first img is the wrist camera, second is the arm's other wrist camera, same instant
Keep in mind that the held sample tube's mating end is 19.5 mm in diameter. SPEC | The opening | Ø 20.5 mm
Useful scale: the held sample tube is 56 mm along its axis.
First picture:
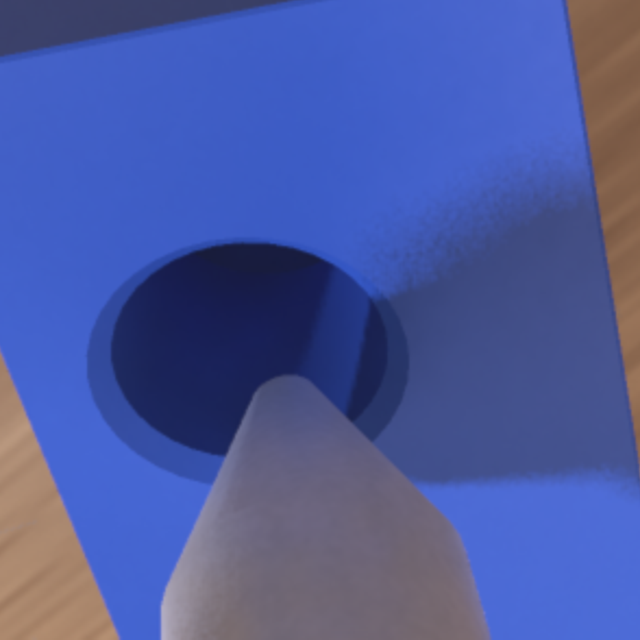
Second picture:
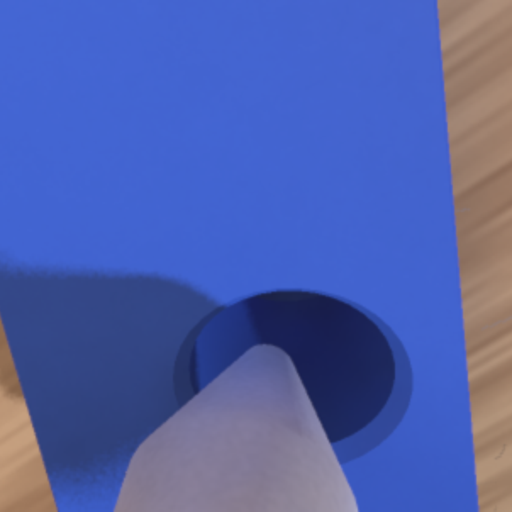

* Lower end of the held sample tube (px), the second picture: (267, 365)
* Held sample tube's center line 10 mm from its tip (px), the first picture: (302, 505)

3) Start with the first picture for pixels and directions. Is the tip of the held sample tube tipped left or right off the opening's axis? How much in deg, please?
Left, 9°

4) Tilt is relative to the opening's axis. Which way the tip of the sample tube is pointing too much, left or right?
It points too much to the left.
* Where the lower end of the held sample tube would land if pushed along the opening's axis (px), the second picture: (267, 361)
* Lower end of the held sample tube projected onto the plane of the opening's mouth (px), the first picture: (285, 395)
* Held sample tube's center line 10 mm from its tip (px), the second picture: (252, 440)
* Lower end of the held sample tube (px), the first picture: (285, 400)
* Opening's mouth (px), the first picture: (249, 368)
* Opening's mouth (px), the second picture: (291, 383)

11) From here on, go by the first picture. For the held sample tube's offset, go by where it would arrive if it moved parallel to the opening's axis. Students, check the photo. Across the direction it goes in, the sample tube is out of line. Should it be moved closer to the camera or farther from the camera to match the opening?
Closer

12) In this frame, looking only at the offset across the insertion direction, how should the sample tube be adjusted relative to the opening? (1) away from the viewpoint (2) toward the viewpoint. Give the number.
2
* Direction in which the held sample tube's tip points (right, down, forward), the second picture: [0.22, -0.37, 0.90]
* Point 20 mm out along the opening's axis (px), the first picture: (230, 593)
